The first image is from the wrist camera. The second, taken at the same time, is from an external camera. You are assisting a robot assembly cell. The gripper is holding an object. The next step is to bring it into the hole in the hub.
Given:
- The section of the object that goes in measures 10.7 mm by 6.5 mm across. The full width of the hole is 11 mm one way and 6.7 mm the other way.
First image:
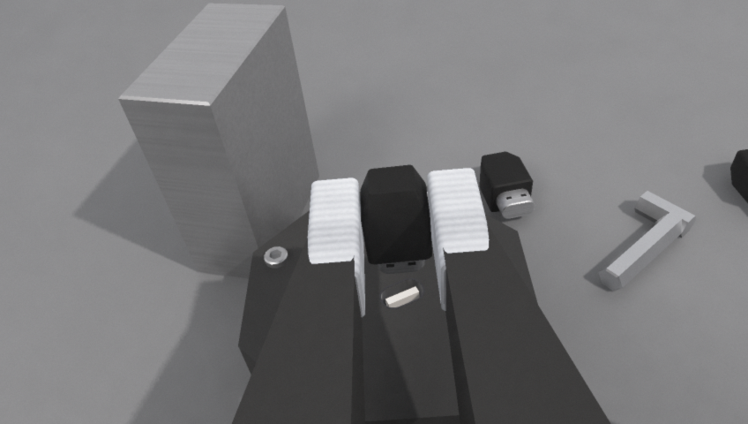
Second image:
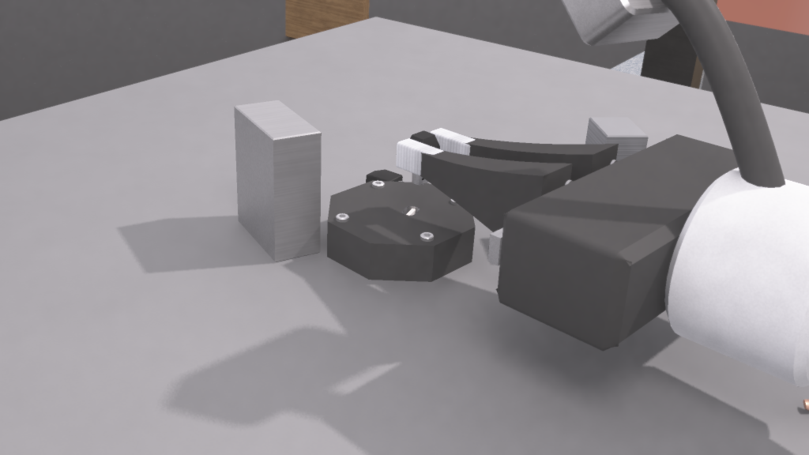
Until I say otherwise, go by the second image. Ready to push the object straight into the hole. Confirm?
Not yet. Twist the object 22° counterclockwise, as seen from its rear end. Move the object 4.4 mm left and 3.4 mm away from the camera. Then push it straight in.
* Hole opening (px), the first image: (402, 293)
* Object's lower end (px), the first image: (401, 262)
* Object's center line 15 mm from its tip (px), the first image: (395, 215)
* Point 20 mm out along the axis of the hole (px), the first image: (397, 239)
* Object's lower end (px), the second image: (421, 181)
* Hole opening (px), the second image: (410, 210)
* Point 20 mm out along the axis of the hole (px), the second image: (412, 174)
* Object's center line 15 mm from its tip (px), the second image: (422, 153)
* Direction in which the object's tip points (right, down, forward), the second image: [-0.03, 0.89, 0.46]
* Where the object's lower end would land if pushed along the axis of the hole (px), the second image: (419, 214)
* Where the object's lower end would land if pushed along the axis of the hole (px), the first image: (405, 310)

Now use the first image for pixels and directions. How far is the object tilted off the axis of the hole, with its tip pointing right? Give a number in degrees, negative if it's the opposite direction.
1
